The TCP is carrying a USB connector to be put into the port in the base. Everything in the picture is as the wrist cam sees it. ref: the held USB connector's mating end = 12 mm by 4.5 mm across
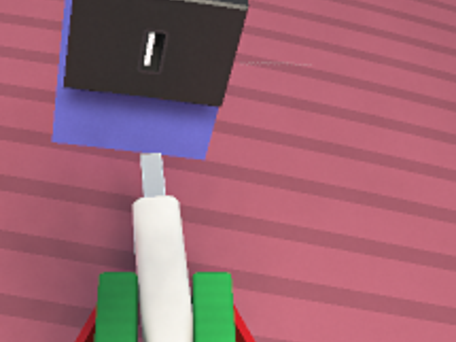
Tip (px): [150, 169]
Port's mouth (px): [152, 52]
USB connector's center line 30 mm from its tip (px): [163, 292]
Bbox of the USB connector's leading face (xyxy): [139, 151, 161, 186]
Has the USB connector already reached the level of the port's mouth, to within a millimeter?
No
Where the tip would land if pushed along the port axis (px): [153, 52]
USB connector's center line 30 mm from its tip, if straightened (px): [148, 278]
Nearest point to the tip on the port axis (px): [150, 169]
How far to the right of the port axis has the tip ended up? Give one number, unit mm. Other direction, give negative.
0.0
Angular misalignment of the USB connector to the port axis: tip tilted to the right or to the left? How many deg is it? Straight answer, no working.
Left, 5.6 degrees
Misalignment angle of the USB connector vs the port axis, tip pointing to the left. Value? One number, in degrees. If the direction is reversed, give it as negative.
5.6
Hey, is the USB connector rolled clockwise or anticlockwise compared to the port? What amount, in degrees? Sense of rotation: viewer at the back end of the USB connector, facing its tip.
Anticlockwise, 9.3 degrees
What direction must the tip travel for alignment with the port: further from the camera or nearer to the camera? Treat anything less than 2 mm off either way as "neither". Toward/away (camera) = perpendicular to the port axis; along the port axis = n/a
neither
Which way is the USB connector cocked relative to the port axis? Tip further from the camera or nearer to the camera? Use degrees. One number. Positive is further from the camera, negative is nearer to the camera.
-9.8
